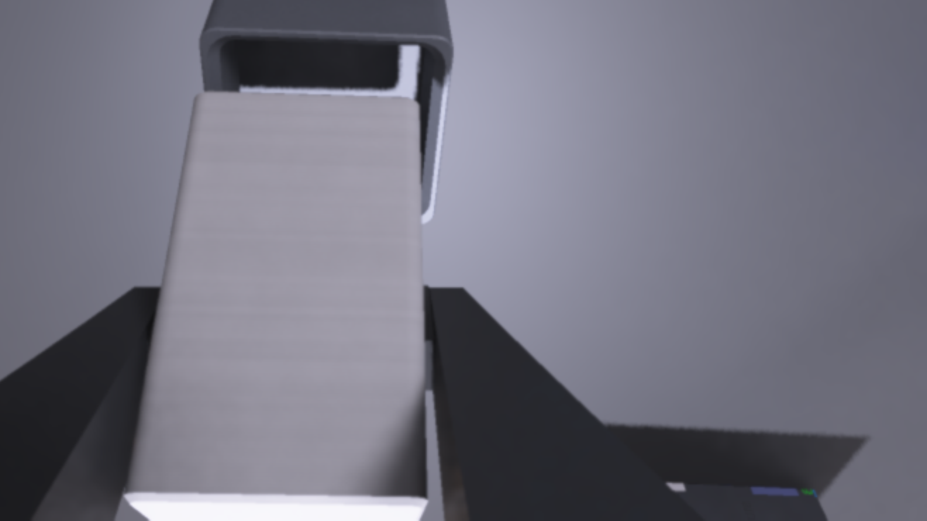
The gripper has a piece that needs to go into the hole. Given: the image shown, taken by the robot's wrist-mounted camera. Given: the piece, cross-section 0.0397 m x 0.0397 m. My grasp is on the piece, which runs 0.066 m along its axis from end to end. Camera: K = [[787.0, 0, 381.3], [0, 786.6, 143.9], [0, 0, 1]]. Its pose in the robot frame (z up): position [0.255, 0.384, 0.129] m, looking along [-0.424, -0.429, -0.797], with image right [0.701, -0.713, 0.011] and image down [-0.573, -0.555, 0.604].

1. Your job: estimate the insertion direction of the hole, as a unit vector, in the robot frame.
[0.00, 0.00, -1.00]
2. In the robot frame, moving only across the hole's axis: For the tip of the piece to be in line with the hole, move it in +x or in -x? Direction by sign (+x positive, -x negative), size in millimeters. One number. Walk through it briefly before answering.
Move right ≈ 2.8 mm, along [0.61, -0.79, 0.00]
Move away from the camera ≈ 0.5 mm, along [-0.79, -0.61, 0.00]
x: 2.8 × 0.61 + 0.5 × -0.79 = 1.3 mm
Answer: 1.3
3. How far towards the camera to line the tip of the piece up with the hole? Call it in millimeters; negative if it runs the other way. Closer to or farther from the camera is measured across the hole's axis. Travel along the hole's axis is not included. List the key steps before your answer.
Tip at (310, 152), hole at (326, 136)
Gap along the axis ≈ 6.5 mm
Pushed straight in, it lands at (312, 133)
Its miss has a component of 1.9 px towards the camera
Scale that way ≈ 3.97 px/mm
Offset = 1.9 / 3.97 = 0.5 mm
Answer: -0.5
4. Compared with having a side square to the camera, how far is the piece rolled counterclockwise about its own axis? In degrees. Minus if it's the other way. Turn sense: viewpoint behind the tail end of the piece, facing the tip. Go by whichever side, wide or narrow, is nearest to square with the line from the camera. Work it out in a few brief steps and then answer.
Across its tip, its midline runs from (213, 150) to (407, 155)
Square to the camera, that would run from (212, 146) to (406, 159)
So it's rolled about 4° counterclockwise
Answer: 4
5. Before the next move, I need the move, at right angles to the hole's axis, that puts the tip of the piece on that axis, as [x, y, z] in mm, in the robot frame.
[1.3, -2.5, 0.0]
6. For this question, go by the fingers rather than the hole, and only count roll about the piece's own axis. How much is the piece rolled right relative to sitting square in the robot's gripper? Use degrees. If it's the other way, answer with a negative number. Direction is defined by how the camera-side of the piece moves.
1
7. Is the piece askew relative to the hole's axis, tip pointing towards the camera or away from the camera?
towards
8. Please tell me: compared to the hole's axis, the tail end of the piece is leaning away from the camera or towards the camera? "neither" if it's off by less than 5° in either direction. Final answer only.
away
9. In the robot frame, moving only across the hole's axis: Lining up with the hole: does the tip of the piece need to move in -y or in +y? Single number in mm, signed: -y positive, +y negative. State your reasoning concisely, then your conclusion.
Move right ≈ 2.8 mm, along [0.61, -0.79, 0.00]
Move away from the camera ≈ 0.5 mm, along [-0.79, -0.61, 0.00]
y: 2.8 × -0.79 + 0.5 × -0.61 = -2.5 mm
Answer: 2.5
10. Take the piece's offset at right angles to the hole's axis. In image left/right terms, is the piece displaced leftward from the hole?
Yes
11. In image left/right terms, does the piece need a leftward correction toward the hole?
No
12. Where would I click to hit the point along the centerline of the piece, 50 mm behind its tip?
(292, 414)
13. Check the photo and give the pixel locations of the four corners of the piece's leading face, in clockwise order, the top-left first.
(198, 90), (414, 97), (401, 203), (225, 198)
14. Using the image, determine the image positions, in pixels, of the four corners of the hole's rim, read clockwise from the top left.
(216, 44), (436, 51), (420, 214), (231, 209)
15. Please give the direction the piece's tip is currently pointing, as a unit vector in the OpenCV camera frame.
[0.01, -0.83, 0.56]
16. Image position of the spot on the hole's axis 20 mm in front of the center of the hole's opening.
(321, 201)
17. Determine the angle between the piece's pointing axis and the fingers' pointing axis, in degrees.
35°
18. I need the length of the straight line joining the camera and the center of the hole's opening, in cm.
16.0 cm
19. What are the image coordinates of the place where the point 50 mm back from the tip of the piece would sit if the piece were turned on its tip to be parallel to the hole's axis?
(289, 364)
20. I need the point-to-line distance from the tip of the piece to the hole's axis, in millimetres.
2.8 mm
